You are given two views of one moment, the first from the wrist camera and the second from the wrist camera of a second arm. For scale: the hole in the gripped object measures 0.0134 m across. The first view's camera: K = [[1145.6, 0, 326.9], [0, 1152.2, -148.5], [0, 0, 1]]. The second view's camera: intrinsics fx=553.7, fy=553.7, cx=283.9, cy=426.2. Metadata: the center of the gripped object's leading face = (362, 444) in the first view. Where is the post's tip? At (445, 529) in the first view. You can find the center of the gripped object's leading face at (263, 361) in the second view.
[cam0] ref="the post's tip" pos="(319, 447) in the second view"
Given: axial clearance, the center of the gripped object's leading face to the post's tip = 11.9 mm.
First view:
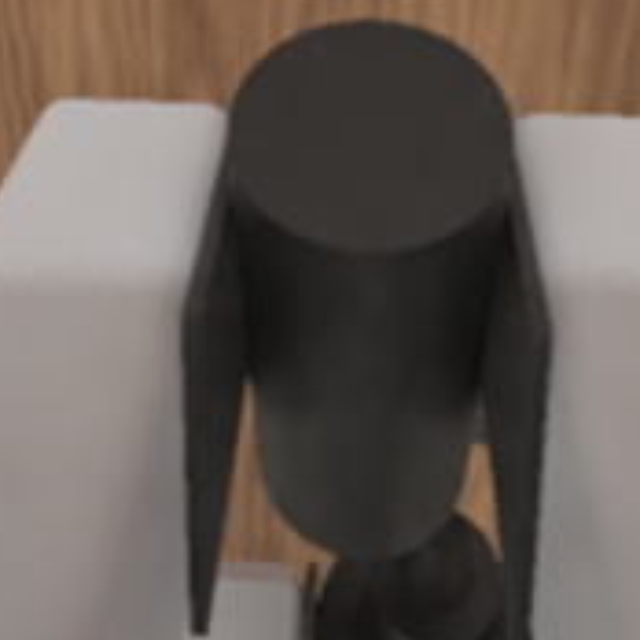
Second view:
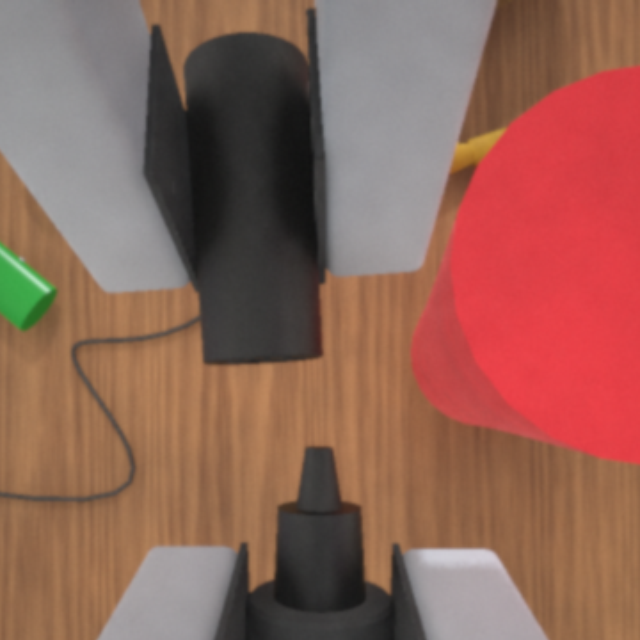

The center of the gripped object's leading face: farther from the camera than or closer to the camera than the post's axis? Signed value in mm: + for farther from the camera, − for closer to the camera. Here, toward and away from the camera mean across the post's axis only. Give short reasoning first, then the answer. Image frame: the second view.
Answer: The second view: leading end at (263, 361), post at (319, 447)
The first view: leading end at (362, 444), post at (445, 529)
Let g be the gap along the axis, d the offset away from the second view's camera, and s the offset to the right in the second view
s ≈ -7.6 mm
In the second view it looks 11.9 mm out along the axis: 1.0 g + 0.08 d = 11.9
In the first view it looks 3.6 mm out along the axis: 0.42 g + 0.86 d + 0.28 s = 3.6
Solving: g = 11.8 mm, d = 0.9 mm
Answer: 0.9
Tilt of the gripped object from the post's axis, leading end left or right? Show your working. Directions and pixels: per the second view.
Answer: Leading end at (263, 361)
30 mm back along its center line: (249, 136)
If it were straight, that would be at (261, 138)
The difference has a component of 11.4 px left
At about 7.42 px/mm, that's 11.4 / 7.42 = 1.5 mm
Its rear end leans asin(1.5 / 30) = 3° that way, so its leading end points right
Answer: Right
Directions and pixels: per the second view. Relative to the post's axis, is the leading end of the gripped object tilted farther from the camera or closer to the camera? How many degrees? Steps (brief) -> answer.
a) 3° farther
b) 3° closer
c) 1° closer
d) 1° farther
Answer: If it were straight, the gripped object would be seen about 94° from end-on
It's seen about 93° from end-on
Its rear end leans 94 - 93 = 1° closer to the camera, so its leading end points farther from the camera
Answer: d
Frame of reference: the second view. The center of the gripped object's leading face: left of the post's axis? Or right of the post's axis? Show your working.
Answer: Leading end at (263, 361), post at (319, 447)
Gap along the axis ≈ 11.9 mm
Pushed straight on, it lands at (264, 447)
Its miss has a component of 54.9 px left
Scale that way ≈ 7.26 px/mm
Offset = 54.9 / 7.26 = 7.6 mm
Answer: Left
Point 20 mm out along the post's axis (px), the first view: (473, 402)
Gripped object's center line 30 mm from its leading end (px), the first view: (368, 210)
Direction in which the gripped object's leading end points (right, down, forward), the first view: [0.01, 0.79, 0.61]
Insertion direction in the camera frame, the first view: [-0.04, 0.81, 0.59]
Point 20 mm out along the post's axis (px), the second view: (318, 299)
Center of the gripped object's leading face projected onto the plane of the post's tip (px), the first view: (354, 516)
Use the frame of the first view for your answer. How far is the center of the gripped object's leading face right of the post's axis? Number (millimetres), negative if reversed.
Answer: -7.6
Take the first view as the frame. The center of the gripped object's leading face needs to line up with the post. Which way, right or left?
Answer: Right
